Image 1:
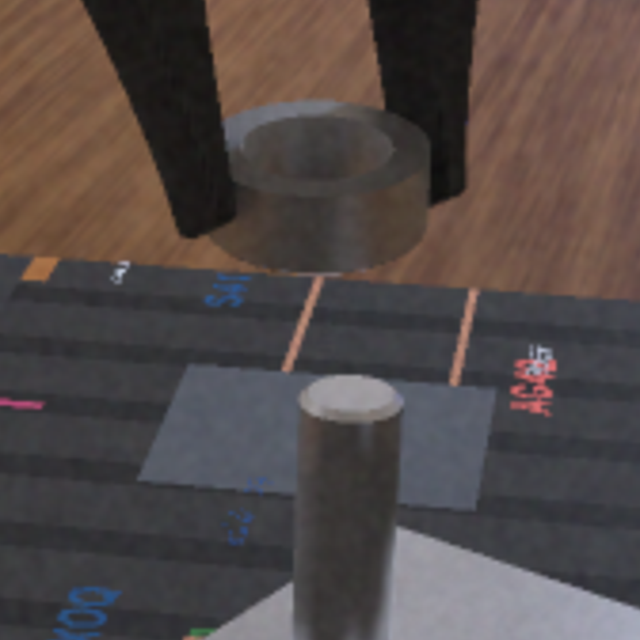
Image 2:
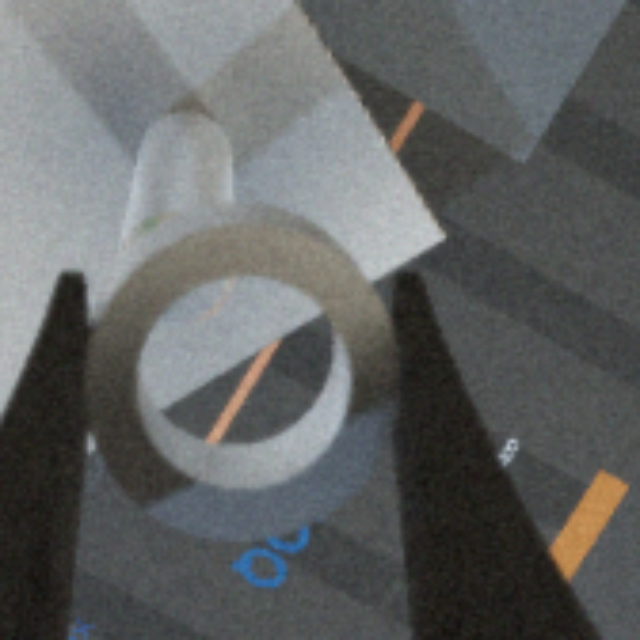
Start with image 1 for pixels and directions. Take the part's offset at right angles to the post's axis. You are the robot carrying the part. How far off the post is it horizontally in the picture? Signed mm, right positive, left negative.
-5.2 mm

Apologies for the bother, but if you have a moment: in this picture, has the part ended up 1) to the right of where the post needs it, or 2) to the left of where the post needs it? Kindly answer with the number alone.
2

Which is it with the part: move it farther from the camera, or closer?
Move it farther from the camera, 3.7 mm.

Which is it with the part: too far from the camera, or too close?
Too close to the camera, 3.7 mm.

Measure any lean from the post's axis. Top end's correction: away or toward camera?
away

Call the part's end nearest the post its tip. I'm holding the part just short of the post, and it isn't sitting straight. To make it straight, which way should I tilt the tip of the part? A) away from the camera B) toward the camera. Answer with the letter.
B

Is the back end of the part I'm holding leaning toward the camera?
Yes.
